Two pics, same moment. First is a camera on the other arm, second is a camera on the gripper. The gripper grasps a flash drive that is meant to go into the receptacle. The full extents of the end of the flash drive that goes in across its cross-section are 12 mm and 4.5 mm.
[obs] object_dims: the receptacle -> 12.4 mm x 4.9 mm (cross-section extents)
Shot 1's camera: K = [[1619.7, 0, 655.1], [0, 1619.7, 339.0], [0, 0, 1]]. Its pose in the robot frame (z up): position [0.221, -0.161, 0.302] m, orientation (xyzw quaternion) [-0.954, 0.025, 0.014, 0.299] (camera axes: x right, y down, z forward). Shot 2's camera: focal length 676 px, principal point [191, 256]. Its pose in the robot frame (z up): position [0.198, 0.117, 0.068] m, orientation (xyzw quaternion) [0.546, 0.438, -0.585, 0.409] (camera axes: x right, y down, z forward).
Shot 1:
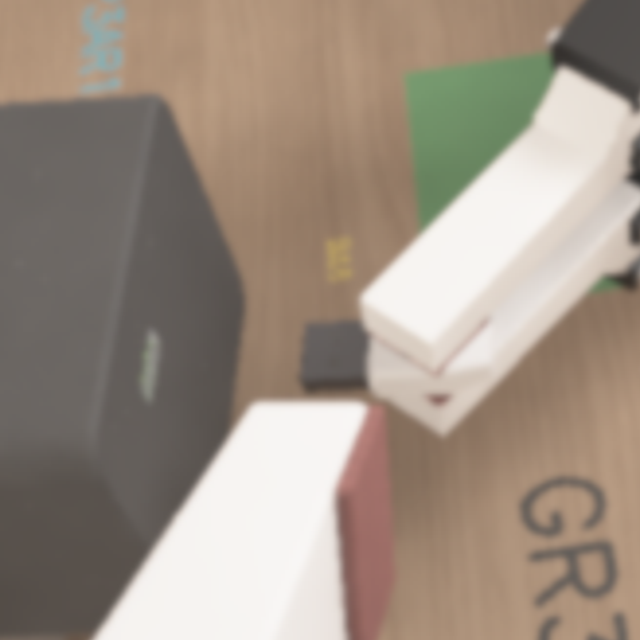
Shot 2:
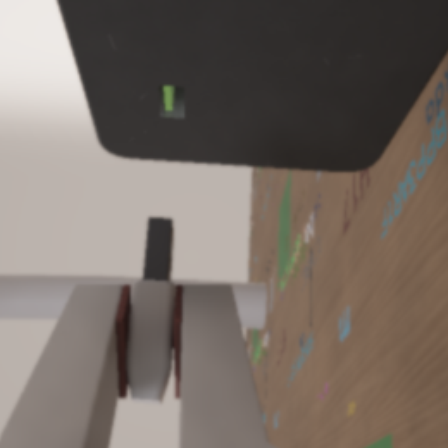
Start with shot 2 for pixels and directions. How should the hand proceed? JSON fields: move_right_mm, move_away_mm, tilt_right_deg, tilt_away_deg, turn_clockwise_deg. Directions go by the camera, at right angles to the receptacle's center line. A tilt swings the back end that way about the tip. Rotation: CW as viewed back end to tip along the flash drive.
{"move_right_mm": -0.1, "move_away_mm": 0.0, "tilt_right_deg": 0, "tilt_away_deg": 0, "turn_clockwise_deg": 0}
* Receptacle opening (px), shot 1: [150, 366]
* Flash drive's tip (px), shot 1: [304, 358]
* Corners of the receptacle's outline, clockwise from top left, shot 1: [151, 328], [159, 344], [150, 404], [141, 389]
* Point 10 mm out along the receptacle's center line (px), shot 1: [209, 363]
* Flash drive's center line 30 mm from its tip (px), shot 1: [479, 348]
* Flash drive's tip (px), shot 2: [161, 227]
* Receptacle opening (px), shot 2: [172, 102]
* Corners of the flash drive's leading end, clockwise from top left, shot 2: [148, 216], [173, 217], [174, 238], [151, 236]
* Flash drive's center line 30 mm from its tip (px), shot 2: [147, 389]
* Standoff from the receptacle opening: 2.63 cm
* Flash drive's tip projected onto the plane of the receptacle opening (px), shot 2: [172, 102]
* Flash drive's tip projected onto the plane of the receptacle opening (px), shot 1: [150, 366]
